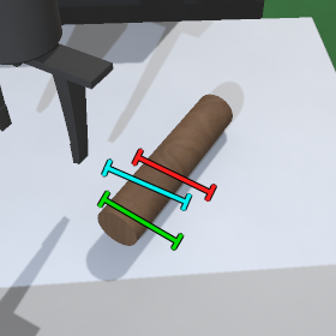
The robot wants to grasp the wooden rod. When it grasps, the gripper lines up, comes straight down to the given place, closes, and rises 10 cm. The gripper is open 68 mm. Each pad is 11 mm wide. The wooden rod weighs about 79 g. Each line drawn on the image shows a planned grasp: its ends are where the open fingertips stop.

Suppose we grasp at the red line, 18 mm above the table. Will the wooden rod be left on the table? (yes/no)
no
